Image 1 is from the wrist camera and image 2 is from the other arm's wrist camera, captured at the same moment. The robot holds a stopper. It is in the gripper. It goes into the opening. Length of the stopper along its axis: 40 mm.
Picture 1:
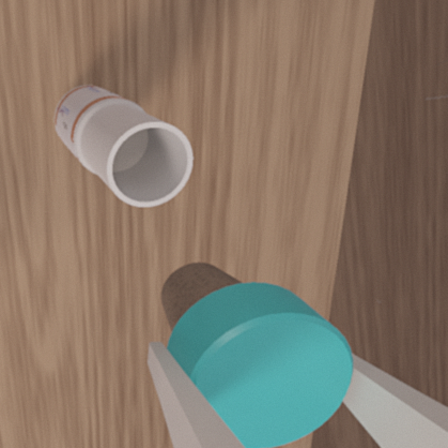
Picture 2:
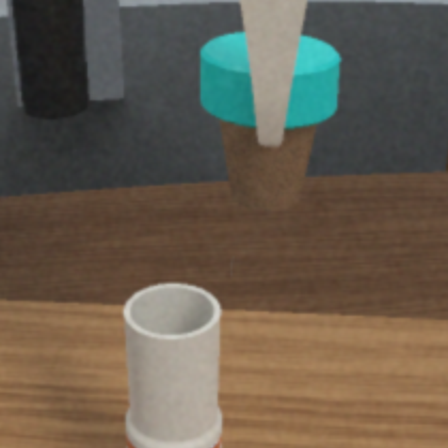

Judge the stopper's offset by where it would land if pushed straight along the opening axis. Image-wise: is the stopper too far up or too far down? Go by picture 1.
Too far down
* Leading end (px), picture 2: (265, 194)
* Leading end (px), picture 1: (193, 292)

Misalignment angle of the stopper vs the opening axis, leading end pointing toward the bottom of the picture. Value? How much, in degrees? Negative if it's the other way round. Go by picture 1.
0

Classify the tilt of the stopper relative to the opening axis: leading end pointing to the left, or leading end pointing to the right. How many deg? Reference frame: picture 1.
Right, 1 degree
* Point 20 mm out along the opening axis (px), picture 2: (170, 251)
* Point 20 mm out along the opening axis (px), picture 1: (172, 182)
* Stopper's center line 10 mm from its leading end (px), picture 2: (266, 160)
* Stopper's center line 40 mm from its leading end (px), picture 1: (270, 386)
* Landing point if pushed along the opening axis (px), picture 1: (147, 238)
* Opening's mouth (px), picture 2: (172, 310)
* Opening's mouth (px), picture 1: (149, 165)
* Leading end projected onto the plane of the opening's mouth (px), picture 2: (259, 316)
